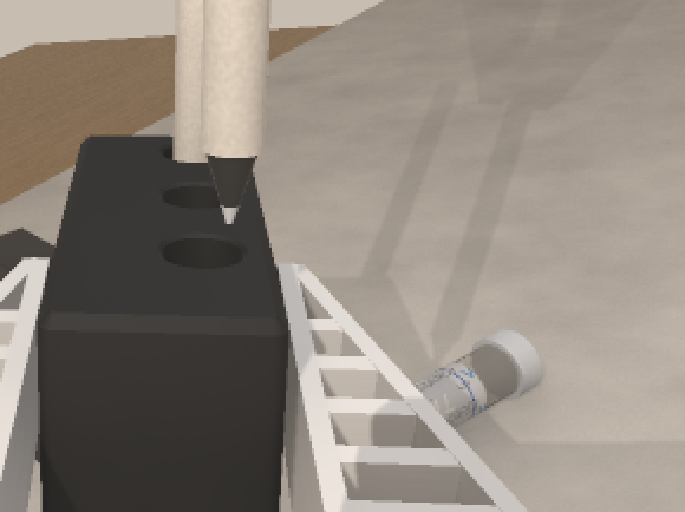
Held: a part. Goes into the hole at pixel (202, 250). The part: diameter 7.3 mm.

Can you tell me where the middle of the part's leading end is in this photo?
[229, 222]
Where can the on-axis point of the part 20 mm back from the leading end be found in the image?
[235, 55]
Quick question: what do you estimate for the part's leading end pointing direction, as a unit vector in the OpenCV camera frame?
[0.01, 0.95, 0.31]
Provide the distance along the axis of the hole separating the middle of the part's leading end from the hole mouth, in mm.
11.7 mm
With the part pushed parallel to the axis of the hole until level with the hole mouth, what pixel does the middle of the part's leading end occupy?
[226, 313]
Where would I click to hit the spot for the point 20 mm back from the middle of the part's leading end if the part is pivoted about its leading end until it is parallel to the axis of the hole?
[235, 55]
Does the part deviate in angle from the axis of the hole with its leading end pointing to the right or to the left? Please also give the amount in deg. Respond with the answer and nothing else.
0°
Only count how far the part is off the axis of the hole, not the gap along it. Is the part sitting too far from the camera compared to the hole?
No
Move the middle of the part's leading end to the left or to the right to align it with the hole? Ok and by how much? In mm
Left, 3.3 mm
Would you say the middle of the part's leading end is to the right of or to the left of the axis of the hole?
Right
